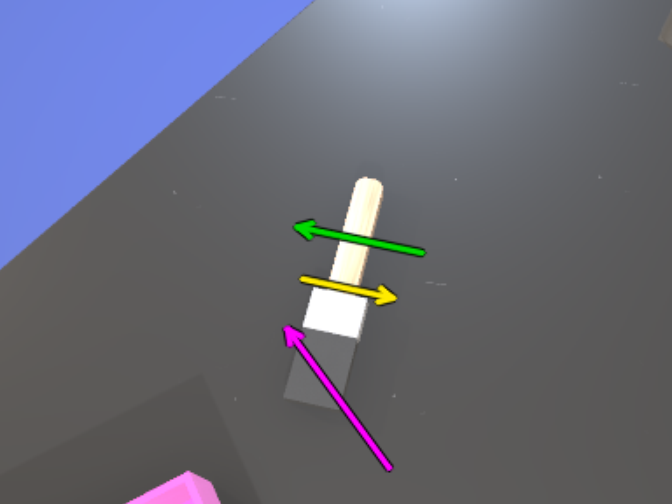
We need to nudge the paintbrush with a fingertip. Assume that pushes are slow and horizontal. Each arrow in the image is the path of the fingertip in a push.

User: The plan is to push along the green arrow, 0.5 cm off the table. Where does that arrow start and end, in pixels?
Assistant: From [422, 252] to [297, 227]

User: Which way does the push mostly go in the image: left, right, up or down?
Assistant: left

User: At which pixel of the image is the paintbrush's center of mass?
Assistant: [339, 302]

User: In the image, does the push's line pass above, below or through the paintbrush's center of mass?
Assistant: Above it

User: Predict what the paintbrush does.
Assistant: It slides, and turns counterclockwise by about 35° (seen from above).
